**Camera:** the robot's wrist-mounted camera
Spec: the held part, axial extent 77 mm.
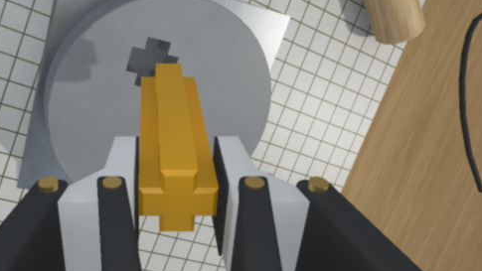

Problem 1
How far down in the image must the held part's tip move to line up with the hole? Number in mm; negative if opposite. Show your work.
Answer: Tip at (167, 86), hole at (152, 64)
Gap along the axis ≈ 26.6 mm
Pushed straight in, it lands at (149, 69)
Its miss has a component of 5.2 px down in the image
Scale that way ≈ 2.1 px/mm
Offset = 5.2 / 2.1 = 2.5 mm
Answer: -2.5
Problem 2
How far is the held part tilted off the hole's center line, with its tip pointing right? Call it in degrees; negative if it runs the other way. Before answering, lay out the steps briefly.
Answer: Tip at (167, 86)
50 mm back along its center line: (173, 152)
If it were straight, that would be at (216, 133)
The difference has a component of 40.1 px left
At about 2.94 px/mm, that's 40.1 / 2.94 = 13.6 mm
Its back end leans asin(13.6 / 50) = 16° that way, so its tip points right
Answer: 16
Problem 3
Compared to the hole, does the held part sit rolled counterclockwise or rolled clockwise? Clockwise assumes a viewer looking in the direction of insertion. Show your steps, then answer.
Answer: Across its tip, its midline runs from (144, 86) to (190, 86)
Matched to the hole, that would run from (145, 80) to (189, 93)
So it's rolled about 18° counterclockwise
Answer: Counterclockwise
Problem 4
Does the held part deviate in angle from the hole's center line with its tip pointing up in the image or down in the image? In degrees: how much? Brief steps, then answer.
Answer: Tip at (167, 86)
50 mm back along its center line: (173, 152)
If it were straight, that would be at (216, 133)
The difference has a component of 16.1 px down in the image
At about 2.83 px/mm, that's 16.1 / 2.83 = 5.7 mm
Its back end leans asin(5.7 / 50) = 7° that way, so its tip points up in the image
Answer: 7 degrees up
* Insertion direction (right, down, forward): [-0.27, -0.38, 0.88]
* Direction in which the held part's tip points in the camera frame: [0.00, -0.50, 0.86]
